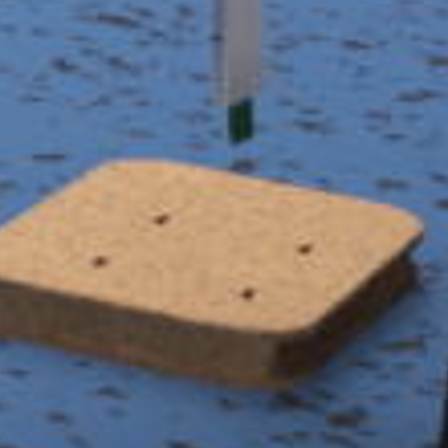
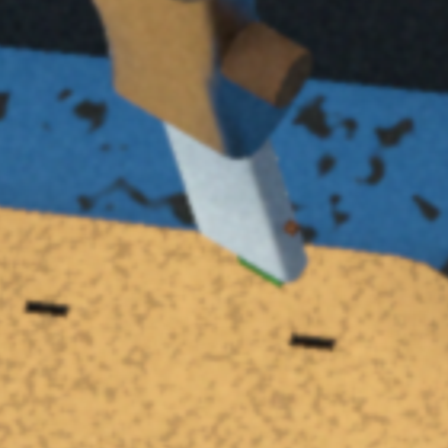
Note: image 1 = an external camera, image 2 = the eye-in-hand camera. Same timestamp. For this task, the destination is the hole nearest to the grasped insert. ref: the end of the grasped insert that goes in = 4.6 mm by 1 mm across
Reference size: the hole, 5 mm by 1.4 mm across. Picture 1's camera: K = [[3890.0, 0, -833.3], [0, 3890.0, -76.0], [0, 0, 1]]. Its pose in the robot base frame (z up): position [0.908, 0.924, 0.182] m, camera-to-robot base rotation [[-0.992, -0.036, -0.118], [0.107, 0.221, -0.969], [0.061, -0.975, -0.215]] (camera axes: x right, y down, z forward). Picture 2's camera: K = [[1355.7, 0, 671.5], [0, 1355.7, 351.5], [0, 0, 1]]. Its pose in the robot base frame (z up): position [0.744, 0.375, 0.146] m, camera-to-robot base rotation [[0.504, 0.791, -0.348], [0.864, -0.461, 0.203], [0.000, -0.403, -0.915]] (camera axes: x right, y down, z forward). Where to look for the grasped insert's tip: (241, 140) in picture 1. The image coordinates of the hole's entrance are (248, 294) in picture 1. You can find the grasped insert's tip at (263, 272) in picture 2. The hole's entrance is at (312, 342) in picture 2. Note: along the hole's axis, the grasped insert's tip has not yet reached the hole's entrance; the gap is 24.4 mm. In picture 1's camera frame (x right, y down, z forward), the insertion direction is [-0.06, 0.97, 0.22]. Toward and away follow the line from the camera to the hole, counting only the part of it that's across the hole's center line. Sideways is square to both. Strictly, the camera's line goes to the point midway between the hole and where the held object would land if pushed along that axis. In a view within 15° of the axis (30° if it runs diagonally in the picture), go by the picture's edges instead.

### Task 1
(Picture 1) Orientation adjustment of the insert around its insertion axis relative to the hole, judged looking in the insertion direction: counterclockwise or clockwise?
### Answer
counterclockwise

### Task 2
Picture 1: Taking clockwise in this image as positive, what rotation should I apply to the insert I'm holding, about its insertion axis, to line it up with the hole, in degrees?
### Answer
-21°

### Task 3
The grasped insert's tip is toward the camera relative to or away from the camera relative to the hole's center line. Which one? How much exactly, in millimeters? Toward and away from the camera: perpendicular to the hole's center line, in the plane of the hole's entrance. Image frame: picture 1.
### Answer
1.2 mm toward

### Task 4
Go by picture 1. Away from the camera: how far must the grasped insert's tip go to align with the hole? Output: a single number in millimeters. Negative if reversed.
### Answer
1.2

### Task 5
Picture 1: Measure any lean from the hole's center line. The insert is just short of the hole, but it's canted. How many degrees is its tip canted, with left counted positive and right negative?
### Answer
-8°

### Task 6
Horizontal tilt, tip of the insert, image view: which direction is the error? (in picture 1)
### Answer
Right

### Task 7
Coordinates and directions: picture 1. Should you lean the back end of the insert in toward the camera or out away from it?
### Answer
away

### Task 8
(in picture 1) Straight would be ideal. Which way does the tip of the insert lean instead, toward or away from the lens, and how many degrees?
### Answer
Away from the lens, 9°

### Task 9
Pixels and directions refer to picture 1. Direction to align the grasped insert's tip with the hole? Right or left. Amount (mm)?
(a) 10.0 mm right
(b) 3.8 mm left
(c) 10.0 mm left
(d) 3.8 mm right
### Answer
d
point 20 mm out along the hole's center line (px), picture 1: (264, 169)
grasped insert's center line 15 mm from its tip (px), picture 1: (238, 49)
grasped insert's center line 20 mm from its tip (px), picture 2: (236, 188)
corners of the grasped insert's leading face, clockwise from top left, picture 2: (245, 256), (287, 280), (281, 289), (239, 264)
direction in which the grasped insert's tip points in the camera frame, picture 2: [-0.17, 0.29, 0.94]
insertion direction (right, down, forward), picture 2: [0.00, 0.40, 0.92]
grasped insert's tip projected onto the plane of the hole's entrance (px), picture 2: (323, 372)
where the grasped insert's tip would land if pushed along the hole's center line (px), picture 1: (222, 292)

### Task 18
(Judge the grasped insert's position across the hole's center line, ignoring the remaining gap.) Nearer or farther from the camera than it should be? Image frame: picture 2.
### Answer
nearer

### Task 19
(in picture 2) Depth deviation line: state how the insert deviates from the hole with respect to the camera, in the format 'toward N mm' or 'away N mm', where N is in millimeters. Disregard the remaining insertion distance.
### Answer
toward 4.0 mm
